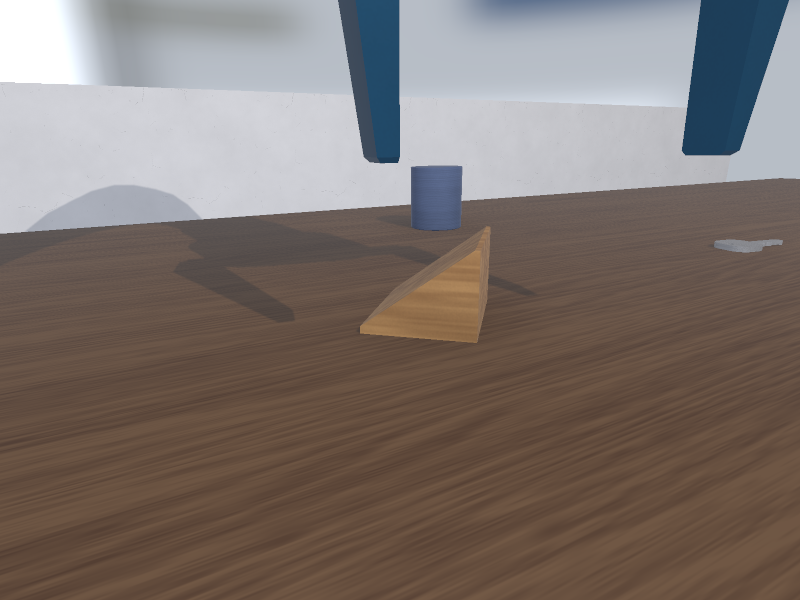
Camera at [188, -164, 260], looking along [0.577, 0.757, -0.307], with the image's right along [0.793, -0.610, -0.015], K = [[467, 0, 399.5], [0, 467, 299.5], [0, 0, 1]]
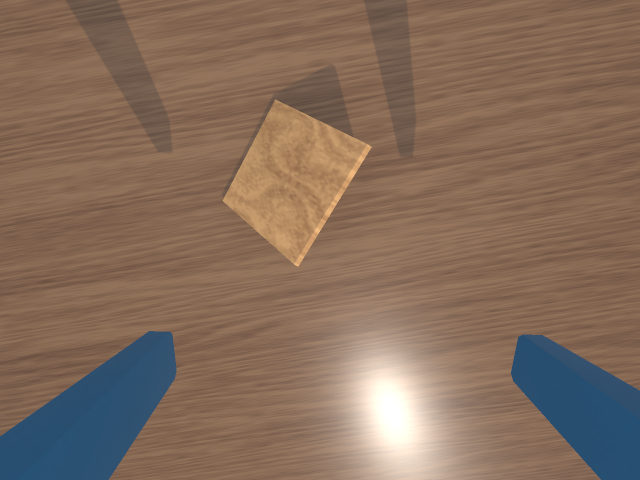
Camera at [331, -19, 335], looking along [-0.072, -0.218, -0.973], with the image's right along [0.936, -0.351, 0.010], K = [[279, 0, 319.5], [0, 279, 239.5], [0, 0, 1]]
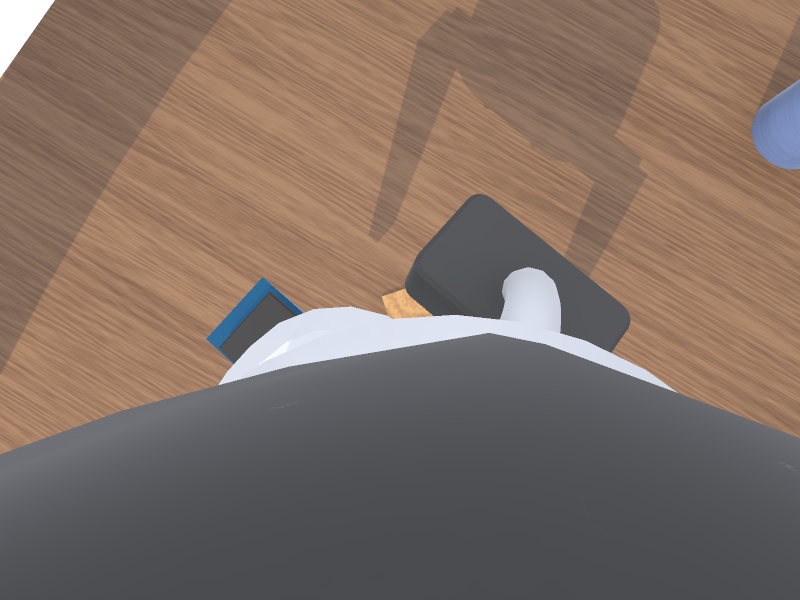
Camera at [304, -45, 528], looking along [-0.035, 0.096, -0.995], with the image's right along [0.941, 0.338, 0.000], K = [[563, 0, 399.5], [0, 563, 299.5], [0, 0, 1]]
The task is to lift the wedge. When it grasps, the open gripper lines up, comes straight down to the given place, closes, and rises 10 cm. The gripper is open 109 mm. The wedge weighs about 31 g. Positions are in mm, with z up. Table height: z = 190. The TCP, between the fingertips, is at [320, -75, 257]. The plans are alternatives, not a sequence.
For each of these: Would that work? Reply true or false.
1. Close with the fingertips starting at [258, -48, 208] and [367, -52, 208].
false
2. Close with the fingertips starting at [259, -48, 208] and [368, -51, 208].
false
